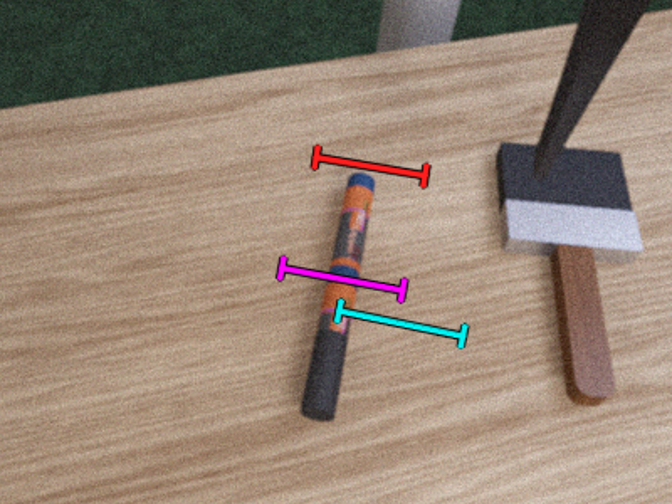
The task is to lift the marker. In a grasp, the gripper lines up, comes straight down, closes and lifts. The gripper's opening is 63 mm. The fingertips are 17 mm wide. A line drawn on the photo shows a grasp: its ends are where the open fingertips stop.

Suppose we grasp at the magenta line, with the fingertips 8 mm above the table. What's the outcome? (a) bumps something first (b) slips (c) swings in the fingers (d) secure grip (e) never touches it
d
